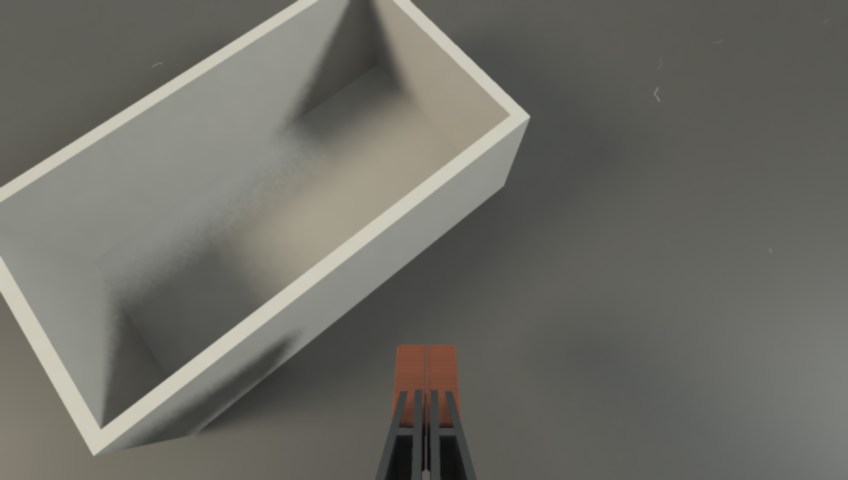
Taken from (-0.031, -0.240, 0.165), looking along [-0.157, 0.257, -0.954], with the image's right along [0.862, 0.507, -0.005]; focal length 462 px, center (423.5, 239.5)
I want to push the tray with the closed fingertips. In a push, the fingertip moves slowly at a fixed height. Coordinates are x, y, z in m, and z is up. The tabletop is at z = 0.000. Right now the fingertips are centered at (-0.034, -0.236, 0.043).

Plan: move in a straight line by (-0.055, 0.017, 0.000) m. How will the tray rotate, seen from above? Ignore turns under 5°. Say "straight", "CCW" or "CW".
straight
